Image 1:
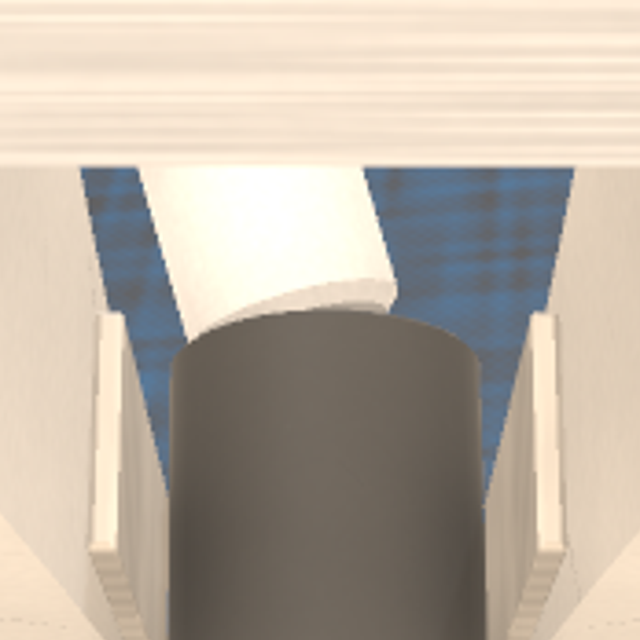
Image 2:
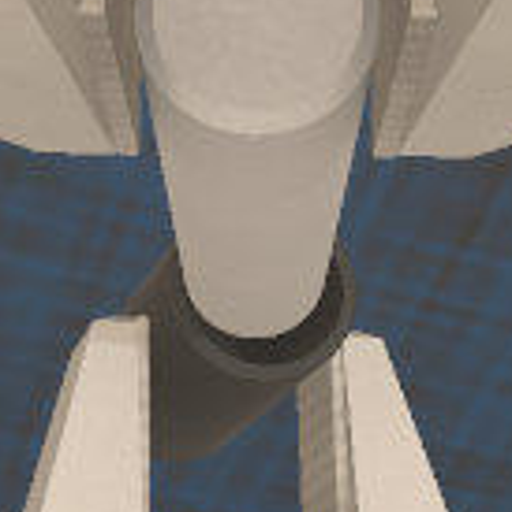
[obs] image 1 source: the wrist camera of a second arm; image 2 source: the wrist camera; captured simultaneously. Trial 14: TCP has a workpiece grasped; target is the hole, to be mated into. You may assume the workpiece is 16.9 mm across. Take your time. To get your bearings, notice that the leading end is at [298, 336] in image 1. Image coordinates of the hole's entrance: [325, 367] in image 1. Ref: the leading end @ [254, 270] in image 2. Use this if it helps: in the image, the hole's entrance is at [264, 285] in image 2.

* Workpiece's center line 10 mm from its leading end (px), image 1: [263, 216]
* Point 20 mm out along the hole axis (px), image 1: [322, 131]
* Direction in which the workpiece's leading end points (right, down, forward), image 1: [0.28, 0.96, -0.07]
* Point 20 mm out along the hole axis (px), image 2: [312, 234]
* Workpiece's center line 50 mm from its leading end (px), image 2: [255, 175]
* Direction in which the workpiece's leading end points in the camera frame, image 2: [0.02, 0.24, 0.97]
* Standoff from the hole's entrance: 3 mm
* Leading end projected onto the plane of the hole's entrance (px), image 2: [248, 277]
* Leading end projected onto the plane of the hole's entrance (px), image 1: [299, 372]

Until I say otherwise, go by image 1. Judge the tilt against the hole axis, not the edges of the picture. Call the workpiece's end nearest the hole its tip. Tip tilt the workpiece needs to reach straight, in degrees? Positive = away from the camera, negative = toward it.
-7°

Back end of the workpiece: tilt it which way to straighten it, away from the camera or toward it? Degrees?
Away from the camera, 7°

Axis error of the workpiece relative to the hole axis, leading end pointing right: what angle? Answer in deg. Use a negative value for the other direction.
15

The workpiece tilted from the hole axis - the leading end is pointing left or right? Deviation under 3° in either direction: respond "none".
Right

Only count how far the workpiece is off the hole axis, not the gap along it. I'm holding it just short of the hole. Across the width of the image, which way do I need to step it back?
To the right.

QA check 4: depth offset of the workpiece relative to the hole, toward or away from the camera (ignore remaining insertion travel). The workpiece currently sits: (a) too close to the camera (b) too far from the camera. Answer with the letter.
b

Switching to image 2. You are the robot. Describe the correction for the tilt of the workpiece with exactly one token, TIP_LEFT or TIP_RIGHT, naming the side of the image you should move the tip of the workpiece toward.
TIP_LEFT

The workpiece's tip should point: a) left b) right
a

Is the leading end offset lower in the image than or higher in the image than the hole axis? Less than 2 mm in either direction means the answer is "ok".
ok

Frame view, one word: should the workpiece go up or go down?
down
